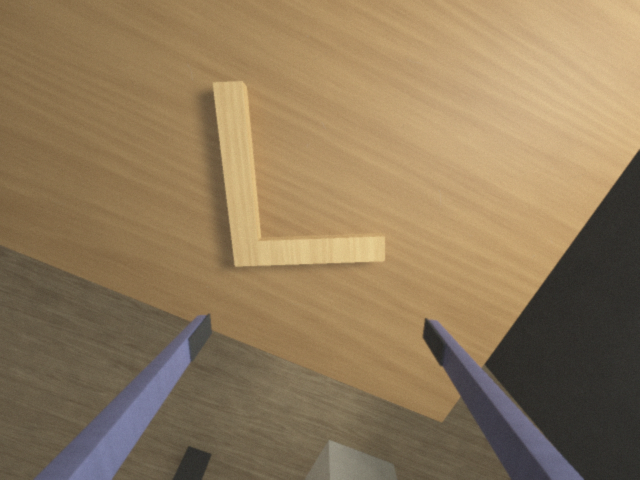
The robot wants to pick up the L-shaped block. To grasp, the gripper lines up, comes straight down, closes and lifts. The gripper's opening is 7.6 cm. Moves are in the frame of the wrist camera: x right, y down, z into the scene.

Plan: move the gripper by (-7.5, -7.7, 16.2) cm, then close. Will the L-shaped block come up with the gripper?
Yes.
